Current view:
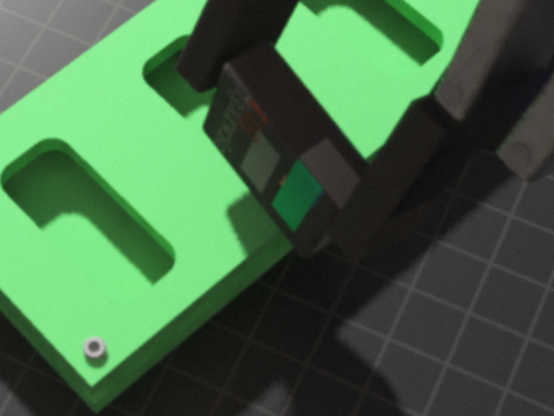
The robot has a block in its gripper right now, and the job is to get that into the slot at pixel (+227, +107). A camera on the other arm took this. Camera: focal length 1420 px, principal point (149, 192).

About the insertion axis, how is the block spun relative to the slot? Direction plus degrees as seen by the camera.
CW 5°

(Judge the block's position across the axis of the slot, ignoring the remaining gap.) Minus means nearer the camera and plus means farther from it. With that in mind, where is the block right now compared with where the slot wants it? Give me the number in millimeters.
-21.2 mm

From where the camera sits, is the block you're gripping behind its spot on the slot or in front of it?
In front

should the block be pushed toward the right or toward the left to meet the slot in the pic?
toward the left

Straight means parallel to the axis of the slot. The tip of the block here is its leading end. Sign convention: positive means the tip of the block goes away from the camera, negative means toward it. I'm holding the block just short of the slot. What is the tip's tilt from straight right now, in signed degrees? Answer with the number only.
8

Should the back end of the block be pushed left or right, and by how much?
Left, 9°

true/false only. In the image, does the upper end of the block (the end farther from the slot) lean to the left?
false

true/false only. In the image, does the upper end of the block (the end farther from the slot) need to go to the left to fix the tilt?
true
